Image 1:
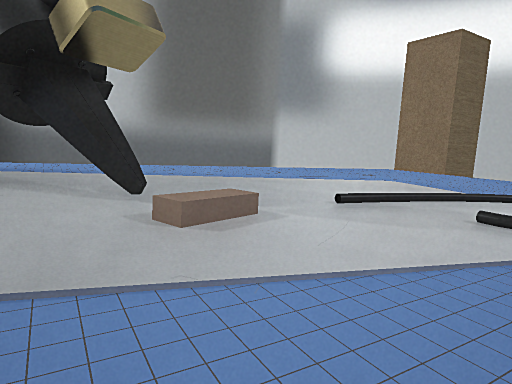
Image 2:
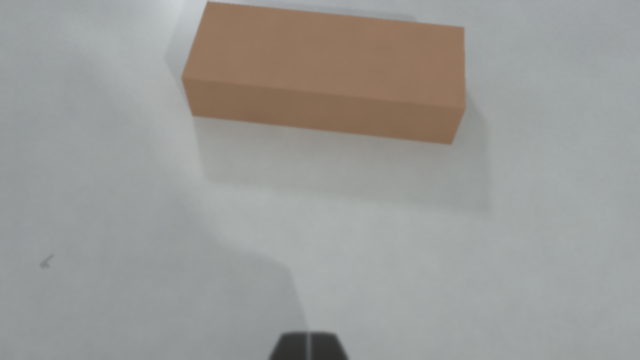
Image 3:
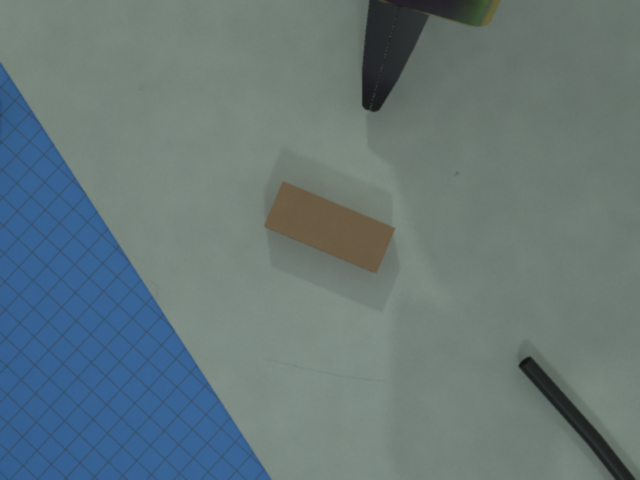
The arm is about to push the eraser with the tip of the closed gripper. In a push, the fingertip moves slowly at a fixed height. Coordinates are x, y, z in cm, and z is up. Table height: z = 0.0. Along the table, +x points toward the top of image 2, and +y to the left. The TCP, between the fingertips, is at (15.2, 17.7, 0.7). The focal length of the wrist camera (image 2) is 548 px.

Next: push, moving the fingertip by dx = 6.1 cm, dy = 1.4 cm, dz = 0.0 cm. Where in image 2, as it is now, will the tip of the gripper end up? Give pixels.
(241, 40)

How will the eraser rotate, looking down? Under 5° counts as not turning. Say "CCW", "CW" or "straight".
CW
